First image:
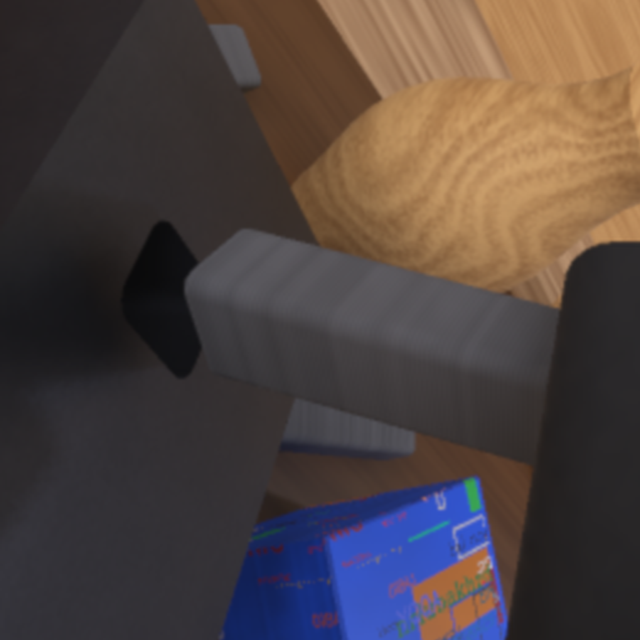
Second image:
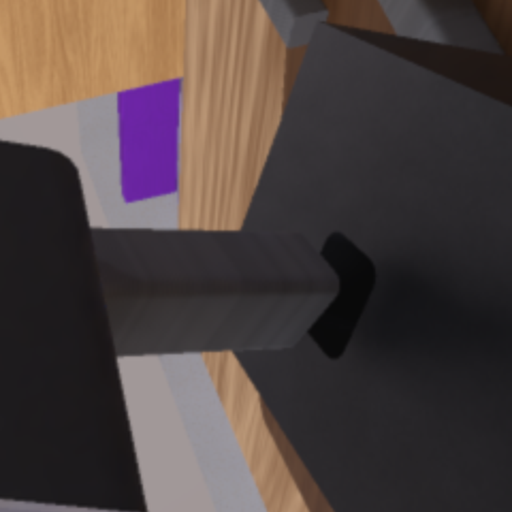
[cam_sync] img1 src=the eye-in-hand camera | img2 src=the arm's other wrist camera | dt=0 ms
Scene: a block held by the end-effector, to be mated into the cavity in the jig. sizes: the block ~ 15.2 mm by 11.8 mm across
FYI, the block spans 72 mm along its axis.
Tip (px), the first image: [230, 301]
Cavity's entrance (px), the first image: [173, 301]
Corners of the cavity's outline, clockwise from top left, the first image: [161, 208], [222, 297], [185, 389], [113, 306]
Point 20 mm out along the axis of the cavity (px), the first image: [346, 303]
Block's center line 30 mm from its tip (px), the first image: [470, 366]
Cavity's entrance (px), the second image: [334, 294]
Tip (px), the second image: [293, 289]
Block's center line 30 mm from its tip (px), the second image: [122, 292]
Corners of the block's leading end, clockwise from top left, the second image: [297, 225], [347, 284], [288, 354], [246, 294]
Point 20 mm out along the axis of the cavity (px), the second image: [209, 277]
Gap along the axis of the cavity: 7 mm
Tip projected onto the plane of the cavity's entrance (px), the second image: [334, 295]
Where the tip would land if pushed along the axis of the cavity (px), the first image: [173, 300]

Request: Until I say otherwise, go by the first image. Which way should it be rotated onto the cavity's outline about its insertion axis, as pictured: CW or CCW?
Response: CCW

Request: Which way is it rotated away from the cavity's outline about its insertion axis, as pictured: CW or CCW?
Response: CW

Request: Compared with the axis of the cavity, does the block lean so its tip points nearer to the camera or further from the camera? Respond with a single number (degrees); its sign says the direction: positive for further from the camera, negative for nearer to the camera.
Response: 8

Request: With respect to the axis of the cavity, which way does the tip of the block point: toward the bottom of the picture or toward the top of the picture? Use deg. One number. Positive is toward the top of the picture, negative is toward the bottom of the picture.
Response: 13

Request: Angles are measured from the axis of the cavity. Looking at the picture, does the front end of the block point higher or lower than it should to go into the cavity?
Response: higher
